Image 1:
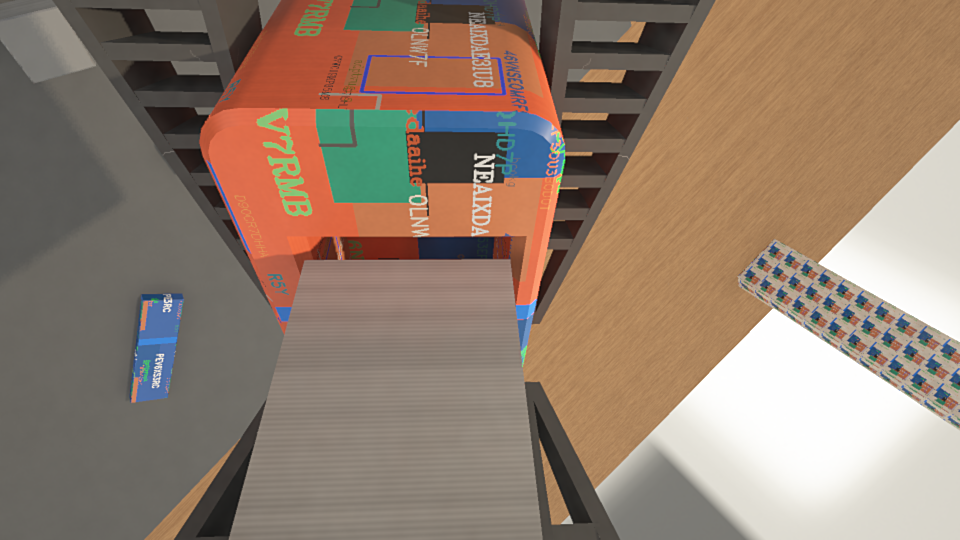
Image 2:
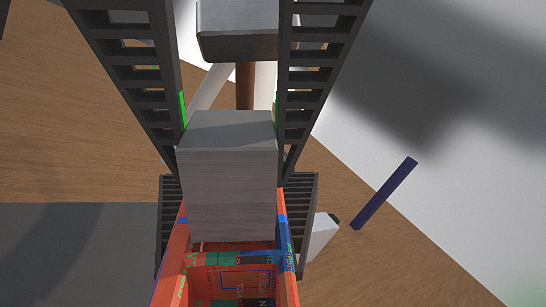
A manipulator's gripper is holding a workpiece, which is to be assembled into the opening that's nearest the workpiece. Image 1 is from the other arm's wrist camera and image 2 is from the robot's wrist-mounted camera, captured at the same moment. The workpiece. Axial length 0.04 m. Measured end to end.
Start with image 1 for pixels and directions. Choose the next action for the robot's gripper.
It's lined up and straight, so push it straight in.
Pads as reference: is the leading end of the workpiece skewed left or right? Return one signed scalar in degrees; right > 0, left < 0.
0
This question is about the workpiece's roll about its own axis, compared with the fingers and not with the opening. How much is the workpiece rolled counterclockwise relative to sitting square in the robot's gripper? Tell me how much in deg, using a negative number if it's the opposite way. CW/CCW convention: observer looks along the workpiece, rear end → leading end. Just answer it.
0
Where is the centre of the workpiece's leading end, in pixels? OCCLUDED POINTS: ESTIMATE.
(414, 316)
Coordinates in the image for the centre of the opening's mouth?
(415, 308)
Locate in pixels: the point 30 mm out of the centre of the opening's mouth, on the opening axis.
(405, 486)
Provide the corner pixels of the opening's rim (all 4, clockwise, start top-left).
(303, 245), (512, 245), (498, 355), (340, 358)
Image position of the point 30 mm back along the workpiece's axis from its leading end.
(404, 500)
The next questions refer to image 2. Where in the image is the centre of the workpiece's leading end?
(235, 213)
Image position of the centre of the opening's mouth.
(236, 216)
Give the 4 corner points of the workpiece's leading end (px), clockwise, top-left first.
(205, 192), (268, 191), (272, 240), (194, 242)
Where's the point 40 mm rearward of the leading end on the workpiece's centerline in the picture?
(230, 127)
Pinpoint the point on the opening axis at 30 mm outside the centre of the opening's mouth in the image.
(232, 156)
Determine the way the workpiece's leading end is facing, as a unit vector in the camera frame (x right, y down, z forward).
[-0.03, 0.86, 0.52]
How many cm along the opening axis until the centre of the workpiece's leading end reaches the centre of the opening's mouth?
0.17 cm
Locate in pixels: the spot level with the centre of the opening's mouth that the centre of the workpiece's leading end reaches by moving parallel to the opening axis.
(236, 216)
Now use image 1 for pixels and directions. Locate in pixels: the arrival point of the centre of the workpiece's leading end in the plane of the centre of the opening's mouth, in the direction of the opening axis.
(415, 308)
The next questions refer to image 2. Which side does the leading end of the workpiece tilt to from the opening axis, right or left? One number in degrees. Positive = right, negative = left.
0
